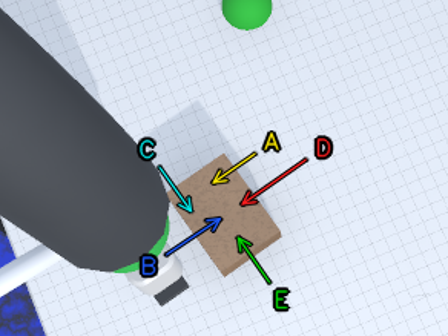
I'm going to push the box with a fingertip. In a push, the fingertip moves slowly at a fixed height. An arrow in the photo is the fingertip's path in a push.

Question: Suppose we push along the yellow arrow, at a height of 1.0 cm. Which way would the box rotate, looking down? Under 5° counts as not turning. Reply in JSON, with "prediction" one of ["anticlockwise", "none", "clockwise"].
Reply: {"prediction": "anticlockwise"}
